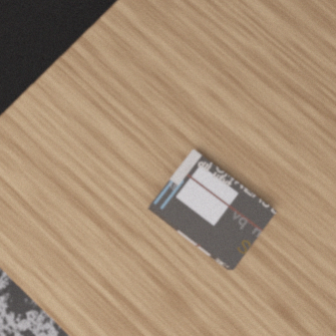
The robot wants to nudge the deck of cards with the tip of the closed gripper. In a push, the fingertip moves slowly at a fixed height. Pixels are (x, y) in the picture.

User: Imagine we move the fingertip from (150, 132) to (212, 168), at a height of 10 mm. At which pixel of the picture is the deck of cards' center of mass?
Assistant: (210, 210)

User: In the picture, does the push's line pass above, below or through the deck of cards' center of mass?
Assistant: Above it

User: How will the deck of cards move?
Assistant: It slides, and turns clockwise by about 20° (seen from above).
